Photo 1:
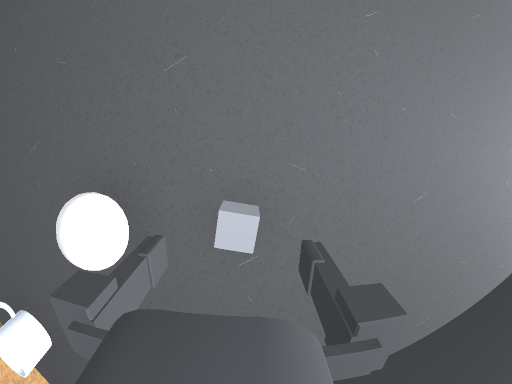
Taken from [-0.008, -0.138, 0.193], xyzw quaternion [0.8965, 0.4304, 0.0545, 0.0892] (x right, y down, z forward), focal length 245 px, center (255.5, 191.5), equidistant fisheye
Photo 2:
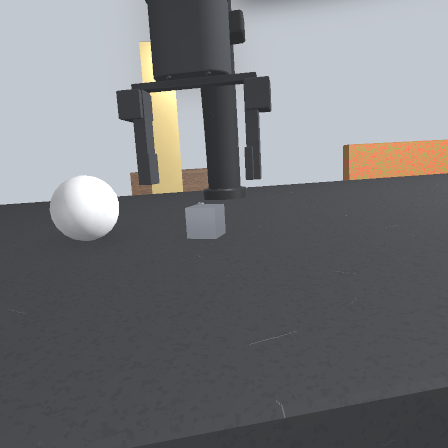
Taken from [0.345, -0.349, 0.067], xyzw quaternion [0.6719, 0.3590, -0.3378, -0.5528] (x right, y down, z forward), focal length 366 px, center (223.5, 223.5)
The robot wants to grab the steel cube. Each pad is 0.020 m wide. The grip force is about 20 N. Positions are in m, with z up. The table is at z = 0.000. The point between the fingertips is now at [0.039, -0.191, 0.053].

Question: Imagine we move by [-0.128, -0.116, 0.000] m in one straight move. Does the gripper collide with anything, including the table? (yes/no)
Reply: yes
